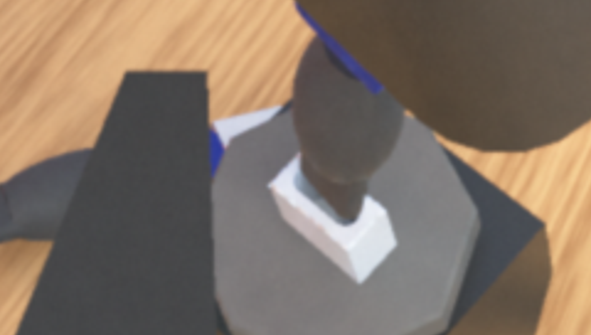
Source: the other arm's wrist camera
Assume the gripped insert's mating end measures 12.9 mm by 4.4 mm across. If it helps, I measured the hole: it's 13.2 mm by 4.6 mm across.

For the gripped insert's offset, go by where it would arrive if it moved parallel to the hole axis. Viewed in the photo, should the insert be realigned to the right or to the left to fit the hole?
Left
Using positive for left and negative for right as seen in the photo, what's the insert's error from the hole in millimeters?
-1.0 mm
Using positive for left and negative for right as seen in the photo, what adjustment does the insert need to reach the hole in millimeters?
+1.0 mm
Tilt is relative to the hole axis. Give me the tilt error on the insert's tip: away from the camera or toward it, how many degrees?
Away from the camera, 5°
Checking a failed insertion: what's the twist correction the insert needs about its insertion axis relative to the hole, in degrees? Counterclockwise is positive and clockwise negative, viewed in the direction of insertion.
6°
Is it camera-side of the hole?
Yes.
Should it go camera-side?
No.
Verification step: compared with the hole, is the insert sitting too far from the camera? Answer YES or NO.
NO
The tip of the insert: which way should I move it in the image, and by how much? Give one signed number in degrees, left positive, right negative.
-14°
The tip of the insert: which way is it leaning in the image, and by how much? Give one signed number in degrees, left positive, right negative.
14°
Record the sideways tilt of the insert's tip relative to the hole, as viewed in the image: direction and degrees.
Left, 14°
